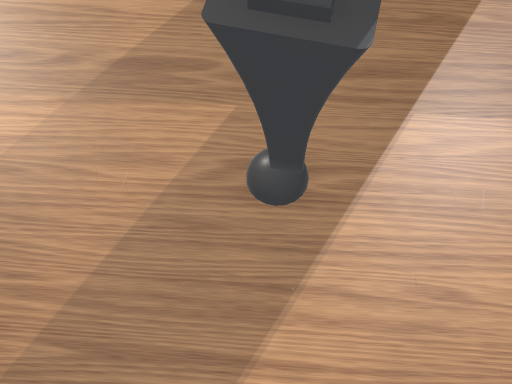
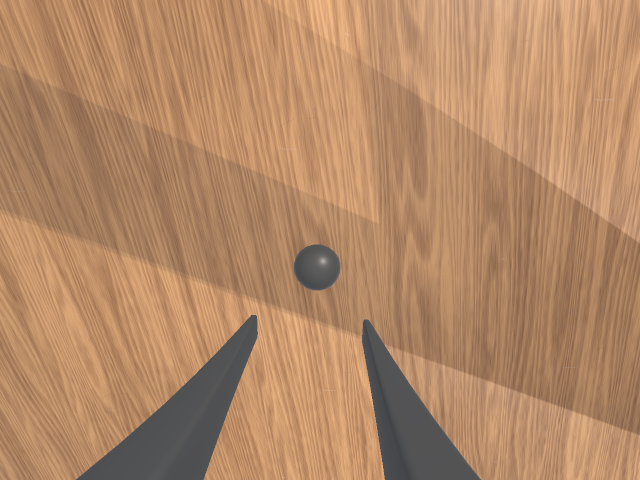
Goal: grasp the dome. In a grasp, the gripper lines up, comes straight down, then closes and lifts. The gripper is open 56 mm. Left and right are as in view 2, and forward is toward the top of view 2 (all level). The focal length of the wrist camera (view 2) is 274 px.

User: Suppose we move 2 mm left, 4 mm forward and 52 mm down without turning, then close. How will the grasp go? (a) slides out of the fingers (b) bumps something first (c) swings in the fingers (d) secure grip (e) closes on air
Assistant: a

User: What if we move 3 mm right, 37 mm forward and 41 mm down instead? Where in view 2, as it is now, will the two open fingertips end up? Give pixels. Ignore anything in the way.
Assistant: [274, 238] and [362, 241]

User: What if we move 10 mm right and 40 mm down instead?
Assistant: [287, 291] and [371, 295]

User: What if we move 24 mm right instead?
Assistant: [303, 326] and [409, 330]
